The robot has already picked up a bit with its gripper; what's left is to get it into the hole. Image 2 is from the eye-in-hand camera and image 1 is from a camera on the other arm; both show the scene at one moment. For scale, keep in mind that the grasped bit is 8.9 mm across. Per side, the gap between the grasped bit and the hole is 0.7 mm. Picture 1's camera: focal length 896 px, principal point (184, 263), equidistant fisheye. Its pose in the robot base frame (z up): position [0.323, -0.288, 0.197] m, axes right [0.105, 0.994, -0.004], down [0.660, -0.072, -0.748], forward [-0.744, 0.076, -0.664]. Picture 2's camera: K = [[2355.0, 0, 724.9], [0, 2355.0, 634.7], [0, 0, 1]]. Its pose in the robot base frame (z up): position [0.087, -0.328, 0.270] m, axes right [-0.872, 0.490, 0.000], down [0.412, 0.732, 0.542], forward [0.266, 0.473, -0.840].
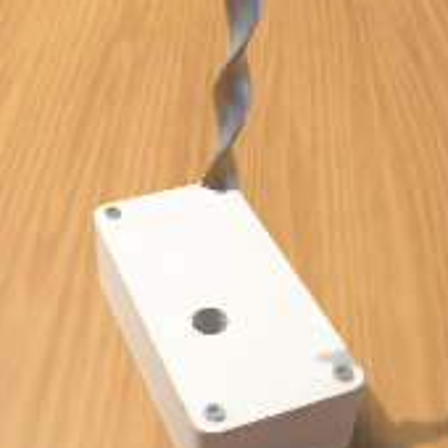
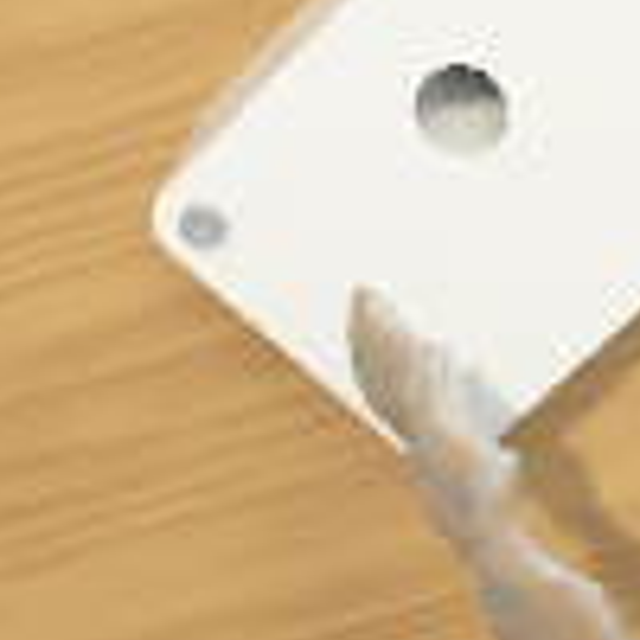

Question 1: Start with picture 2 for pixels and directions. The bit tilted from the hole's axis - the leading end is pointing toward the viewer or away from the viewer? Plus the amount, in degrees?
Away, 8°

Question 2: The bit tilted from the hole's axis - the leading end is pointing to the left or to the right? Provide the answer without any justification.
Left

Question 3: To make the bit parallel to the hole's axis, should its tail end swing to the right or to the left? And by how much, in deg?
Left, 19°

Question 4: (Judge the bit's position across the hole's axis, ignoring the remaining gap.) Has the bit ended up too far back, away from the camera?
Yes

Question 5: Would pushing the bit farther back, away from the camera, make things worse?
Yes
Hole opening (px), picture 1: (209, 321)
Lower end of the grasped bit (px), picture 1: (219, 188)
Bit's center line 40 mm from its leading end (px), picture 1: (242, 15)
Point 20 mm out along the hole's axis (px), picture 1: (211, 265)
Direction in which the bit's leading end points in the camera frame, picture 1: [-0.11, 0.92, 0.38]
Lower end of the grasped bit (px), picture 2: (380, 325)
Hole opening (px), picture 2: (461, 111)
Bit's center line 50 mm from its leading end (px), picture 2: (531, 585)
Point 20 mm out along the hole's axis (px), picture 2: (443, 182)
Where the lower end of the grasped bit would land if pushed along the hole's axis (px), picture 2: (434, 137)
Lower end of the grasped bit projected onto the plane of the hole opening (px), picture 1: (215, 331)

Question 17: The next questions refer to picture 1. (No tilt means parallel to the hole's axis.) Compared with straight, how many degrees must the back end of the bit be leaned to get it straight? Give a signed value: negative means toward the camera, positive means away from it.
-19°

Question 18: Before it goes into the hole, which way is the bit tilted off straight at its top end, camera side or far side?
Far side
